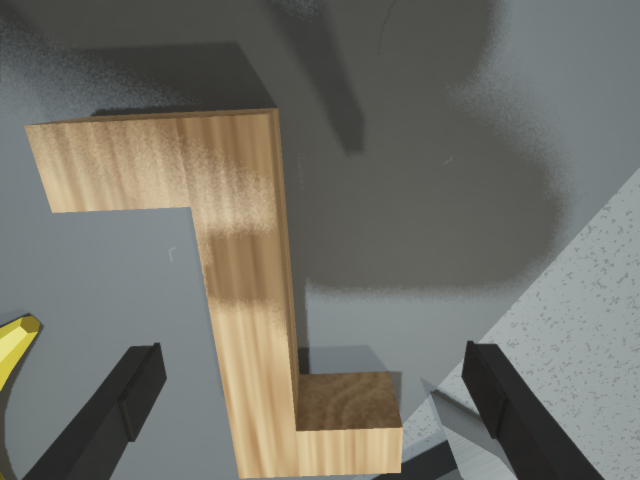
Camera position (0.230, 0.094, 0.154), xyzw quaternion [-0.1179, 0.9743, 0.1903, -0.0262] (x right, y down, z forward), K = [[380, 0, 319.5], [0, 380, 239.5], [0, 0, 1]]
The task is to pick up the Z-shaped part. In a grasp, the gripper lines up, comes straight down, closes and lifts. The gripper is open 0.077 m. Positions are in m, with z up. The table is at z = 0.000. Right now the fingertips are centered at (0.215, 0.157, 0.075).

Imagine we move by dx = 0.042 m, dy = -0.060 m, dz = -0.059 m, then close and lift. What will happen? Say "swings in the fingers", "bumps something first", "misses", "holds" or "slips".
misses

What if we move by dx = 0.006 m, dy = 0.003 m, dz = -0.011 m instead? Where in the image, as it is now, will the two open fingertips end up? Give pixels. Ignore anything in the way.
(155, 339) and (425, 337)

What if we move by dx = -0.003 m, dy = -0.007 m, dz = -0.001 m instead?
(179, 337) and (483, 335)

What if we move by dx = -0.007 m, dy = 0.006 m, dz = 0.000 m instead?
(188, 382) and (479, 380)

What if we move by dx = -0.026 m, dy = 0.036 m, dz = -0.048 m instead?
(262, 362) and (447, 360)
